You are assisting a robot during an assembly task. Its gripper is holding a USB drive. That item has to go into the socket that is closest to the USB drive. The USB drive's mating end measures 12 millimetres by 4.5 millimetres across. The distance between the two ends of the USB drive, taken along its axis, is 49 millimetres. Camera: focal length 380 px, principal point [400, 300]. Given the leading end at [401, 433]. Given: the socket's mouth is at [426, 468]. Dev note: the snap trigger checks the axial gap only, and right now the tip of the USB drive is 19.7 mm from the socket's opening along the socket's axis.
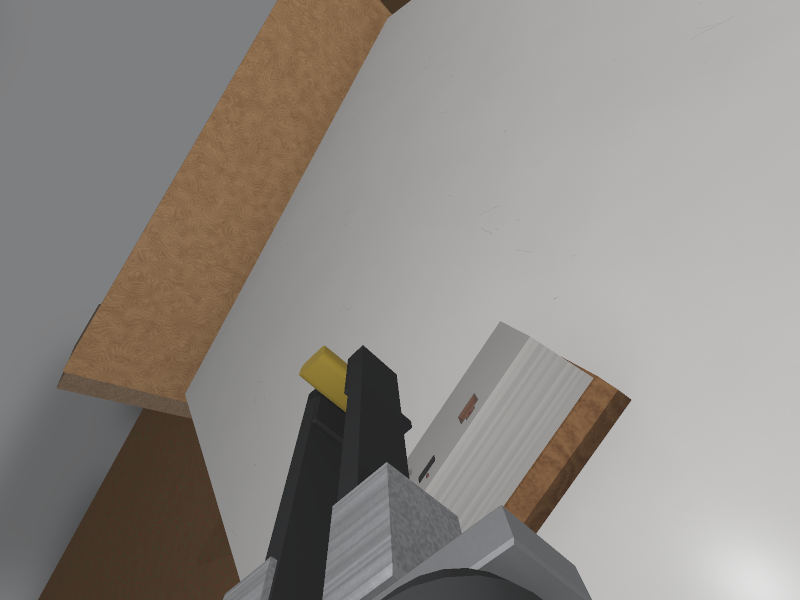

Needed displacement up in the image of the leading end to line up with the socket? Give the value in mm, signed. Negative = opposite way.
-7.1

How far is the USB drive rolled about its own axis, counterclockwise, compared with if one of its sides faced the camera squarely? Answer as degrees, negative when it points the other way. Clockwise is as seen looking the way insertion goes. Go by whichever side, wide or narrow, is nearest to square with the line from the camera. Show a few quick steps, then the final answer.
Across its leading end, its midline runs from [391, 441] to [411, 424]
Square to the camera, that would run from [392, 445] to [410, 421]
So it's rolled about 27° clockwise
Answer: -27

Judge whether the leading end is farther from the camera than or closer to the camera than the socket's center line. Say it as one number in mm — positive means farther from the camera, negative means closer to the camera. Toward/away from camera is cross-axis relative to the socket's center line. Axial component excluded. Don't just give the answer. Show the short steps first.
Leading end at [401, 433], socket at [426, 468]
Gap along the axis ≈ 19.7 mm
Pushed straight in, it lands at [440, 457]
Its miss has a component of 7.2 px closer to the camera
Scale that way ≈ 0.82 px/mm
Offset = 7.2 / 0.82 = 8.8 mm
Answer: -8.8

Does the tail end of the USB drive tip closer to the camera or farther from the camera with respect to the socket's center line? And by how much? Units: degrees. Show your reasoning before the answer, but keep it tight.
If it were straight, the USB drive would be seen about 76° from end-on
It's seen about 60° from end-on
Its tail end leans 76 - 60 = 16° closer to the camera, so its leading end points farther from the camera
Answer: 16° closer

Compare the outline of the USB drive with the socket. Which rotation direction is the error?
Clockwise

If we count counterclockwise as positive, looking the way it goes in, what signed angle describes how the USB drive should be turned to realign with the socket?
10°

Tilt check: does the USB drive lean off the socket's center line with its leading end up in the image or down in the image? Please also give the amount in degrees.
6° down

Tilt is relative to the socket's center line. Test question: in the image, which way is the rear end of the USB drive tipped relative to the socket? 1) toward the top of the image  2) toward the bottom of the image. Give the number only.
1
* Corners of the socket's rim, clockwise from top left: [434, 454], [435, 460], [419, 484], [418, 477]
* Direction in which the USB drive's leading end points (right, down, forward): [0.69, 0.66, 0.30]
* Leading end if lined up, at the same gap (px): [389, 445]
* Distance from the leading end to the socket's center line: 11.3 mm
